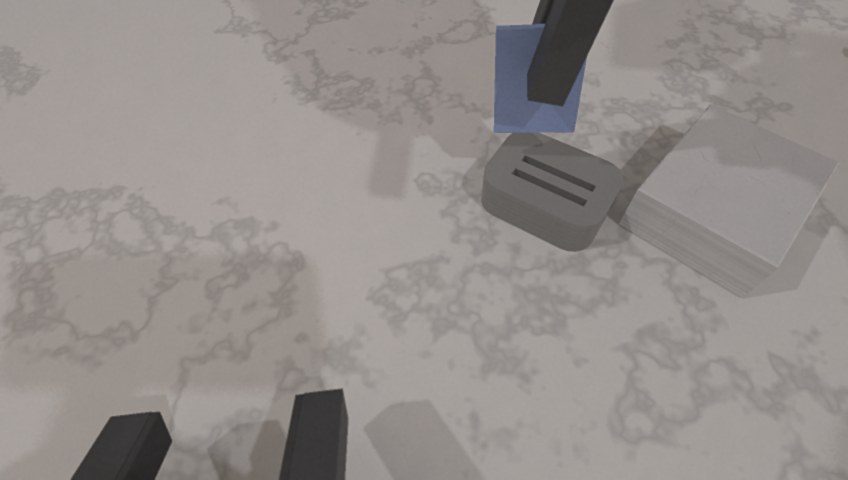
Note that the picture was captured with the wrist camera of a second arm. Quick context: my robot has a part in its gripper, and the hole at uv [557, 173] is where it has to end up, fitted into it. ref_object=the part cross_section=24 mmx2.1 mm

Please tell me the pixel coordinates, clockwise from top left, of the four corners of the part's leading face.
x=493, y=129, x=573, y=128, x=574, y=132, x=493, y=133

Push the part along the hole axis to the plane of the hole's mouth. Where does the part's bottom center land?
x=527, y=159

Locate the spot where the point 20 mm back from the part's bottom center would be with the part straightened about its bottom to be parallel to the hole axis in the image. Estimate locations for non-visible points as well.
x=545, y=76

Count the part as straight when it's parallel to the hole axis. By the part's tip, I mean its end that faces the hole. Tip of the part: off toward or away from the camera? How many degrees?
Toward, 8.1°

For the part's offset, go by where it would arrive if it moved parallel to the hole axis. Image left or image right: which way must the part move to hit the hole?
Image right

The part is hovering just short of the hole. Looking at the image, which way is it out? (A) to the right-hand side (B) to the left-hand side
B

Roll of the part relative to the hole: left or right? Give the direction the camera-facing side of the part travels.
right

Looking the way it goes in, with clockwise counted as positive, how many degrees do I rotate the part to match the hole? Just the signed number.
+27.7

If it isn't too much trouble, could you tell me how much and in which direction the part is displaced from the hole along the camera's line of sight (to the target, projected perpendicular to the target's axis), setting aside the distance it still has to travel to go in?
2.7 mm away from the camera

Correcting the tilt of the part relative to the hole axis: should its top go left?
no

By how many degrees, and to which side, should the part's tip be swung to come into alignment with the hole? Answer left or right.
6.2 degrees, left

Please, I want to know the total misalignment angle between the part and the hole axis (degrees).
10.2
